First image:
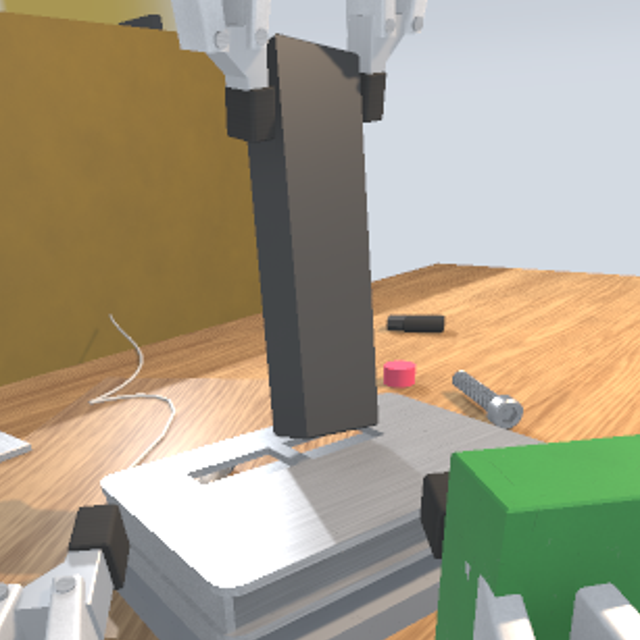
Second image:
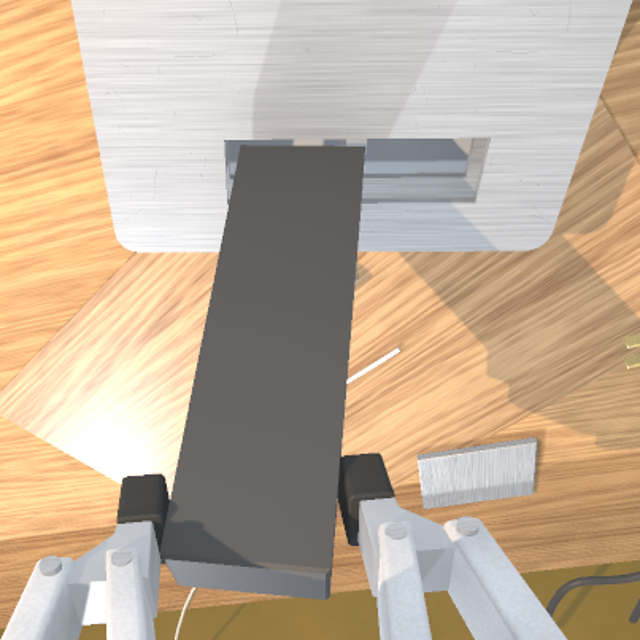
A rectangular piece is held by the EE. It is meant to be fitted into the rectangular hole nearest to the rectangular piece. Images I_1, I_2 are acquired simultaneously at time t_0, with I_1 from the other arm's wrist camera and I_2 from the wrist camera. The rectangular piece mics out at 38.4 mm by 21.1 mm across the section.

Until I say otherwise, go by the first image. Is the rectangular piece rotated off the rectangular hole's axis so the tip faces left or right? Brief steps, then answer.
Tip at (326,431)
50 mm back along its center line: (317,304)
If it were straight, that would be at (325,306)
The difference has a component of 8.3 px left
At about 2.63 px/mm, that's 8.3 / 2.63 = 3.2 mm
Its tail end leans asin(3.2 / 50) = 4° that way, so its tip points right
Final answer: right
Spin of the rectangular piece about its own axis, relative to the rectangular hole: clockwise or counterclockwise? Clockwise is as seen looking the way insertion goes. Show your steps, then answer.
Across its tip, its midline runs from (292,438) to (359,425)
Matched to the rectangular hole, that would run from (290,437) to (360,425)
So it's rolled about 3° counterclockwise
Final answer: counterclockwise
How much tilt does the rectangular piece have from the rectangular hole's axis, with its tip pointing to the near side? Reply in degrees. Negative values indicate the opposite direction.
14
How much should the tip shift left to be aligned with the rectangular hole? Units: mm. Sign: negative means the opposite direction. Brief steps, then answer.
Tip at (326,431), rectangular hole at (333,438)
Gap along the axis ≈ 5.7 mm
Pushed straight in, it lands at (327,444)
Its miss has a component of 6.7 px left
Scale that way ≈ 2.41 px/mm
Offset = 6.7 / 2.41 = 2.8 mm
Final answer: -2.8
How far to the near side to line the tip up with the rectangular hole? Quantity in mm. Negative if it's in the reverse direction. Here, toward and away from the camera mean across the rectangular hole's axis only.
-6.0
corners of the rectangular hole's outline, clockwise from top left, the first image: (281,442), (351,420), (385,434), (313,458)
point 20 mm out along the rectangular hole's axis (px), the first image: (333,392)
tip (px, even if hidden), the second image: (303,172)
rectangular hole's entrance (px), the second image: (284,172)
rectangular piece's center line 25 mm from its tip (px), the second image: (295,229)
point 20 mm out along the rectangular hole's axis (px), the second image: (284,204)
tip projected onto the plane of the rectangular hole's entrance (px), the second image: (302,164)
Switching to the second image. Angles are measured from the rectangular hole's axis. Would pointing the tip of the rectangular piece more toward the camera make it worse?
Yes
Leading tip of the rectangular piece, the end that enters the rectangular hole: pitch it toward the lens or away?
Away
